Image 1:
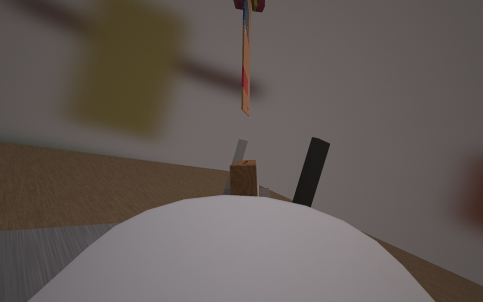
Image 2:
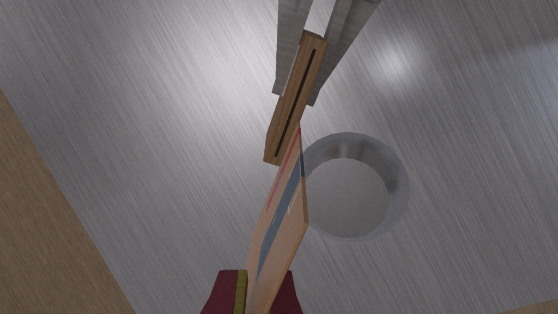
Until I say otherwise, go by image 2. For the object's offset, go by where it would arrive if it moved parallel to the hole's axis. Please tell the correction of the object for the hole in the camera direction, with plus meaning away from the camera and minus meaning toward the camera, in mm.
-24 mm
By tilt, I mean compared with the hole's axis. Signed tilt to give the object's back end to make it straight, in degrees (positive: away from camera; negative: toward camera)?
+6.2°
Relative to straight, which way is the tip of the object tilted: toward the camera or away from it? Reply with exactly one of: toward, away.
away
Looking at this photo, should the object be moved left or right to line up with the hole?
It should be moved right.
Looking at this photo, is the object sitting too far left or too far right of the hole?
It's sitting too far left.
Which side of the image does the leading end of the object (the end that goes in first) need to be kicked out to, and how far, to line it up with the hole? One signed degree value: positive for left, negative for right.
1.5°
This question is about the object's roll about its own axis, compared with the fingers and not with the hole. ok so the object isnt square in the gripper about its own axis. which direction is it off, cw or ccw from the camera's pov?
cw
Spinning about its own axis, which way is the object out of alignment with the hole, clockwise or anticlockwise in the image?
It's out clockwise.
